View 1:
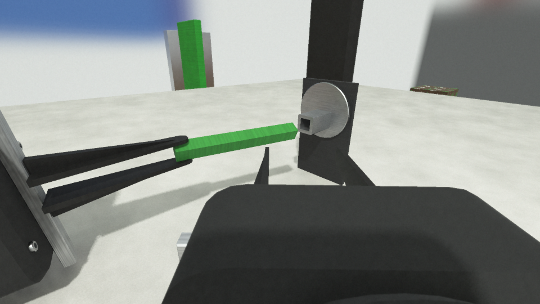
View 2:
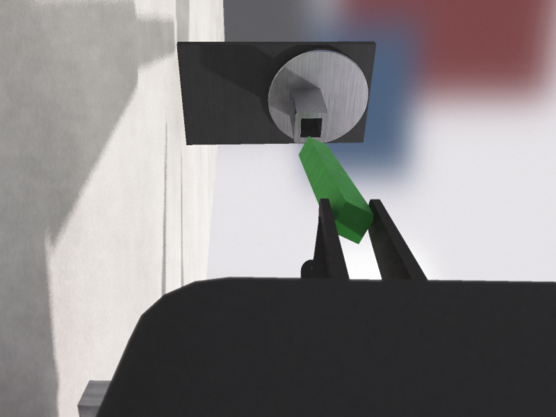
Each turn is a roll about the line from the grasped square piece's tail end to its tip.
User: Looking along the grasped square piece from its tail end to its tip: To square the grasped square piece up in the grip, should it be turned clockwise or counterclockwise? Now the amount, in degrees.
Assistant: Counterclockwise, 26 degrees

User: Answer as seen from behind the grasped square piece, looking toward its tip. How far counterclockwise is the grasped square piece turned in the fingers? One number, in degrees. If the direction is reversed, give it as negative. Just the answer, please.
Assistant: -26

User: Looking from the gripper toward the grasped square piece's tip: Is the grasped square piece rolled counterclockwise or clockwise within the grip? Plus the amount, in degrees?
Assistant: Clockwise, 26 degrees
